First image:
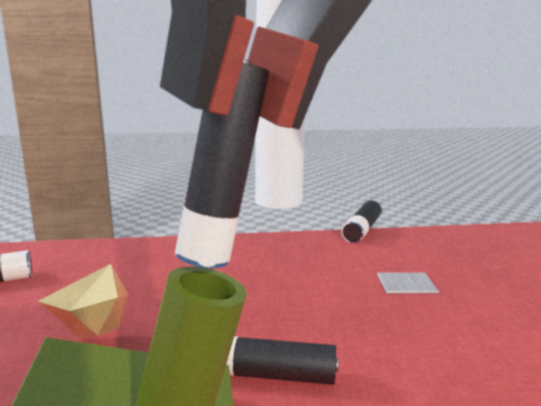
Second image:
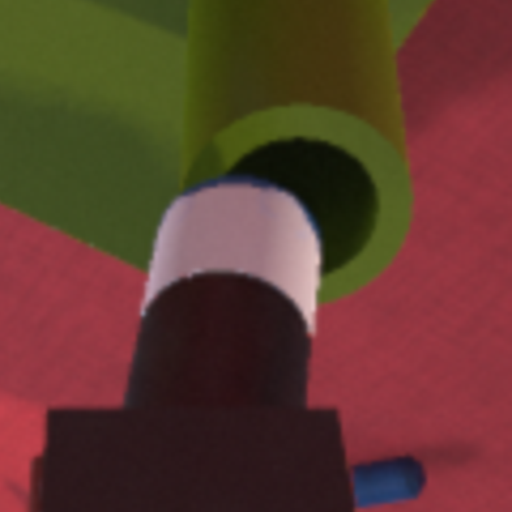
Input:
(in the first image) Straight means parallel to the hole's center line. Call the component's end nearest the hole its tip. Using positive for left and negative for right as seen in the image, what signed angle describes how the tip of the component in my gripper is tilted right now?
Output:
-3°
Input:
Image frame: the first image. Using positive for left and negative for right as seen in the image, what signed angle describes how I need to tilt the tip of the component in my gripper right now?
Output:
3°
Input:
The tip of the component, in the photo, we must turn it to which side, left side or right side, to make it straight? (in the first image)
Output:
left
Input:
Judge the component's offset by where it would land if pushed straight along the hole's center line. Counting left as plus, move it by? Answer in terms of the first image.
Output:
-4.1 mm
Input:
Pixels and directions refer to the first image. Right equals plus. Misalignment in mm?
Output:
-4.1 mm
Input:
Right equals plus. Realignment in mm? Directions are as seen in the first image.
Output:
4.1 mm
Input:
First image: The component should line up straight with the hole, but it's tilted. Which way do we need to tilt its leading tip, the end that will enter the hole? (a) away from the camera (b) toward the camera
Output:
a
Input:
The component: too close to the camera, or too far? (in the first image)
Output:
Too far
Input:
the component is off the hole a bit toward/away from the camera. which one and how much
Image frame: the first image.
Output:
away, 5.0 mm
